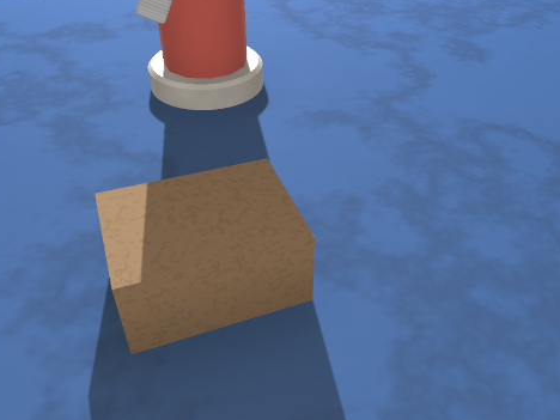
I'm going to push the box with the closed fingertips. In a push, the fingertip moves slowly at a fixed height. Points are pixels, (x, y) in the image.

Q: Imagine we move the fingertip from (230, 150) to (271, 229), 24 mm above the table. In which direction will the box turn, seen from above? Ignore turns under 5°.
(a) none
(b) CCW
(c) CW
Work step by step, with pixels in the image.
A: In the image, it goes mostly down.
The center of mass is at (205, 247). Projected to the push's height, it's at (204, 243).
The push's line passes right of the center of mass.
Pushing down, right of the center of mass, turns it clockwise.
Answer: c
